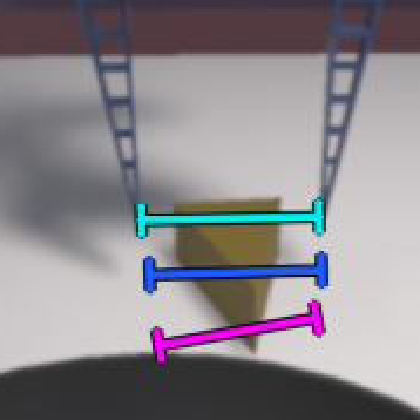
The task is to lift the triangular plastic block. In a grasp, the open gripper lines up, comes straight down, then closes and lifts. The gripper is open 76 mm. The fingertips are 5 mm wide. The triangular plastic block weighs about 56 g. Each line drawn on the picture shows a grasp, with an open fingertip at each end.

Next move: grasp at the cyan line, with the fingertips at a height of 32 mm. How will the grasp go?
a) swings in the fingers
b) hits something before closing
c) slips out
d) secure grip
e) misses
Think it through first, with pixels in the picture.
Open fingertips: (141, 220) and (318, 216)
Way in: clear.
Between the pads: nothing. They close 2 mm short of it.
Answer: e
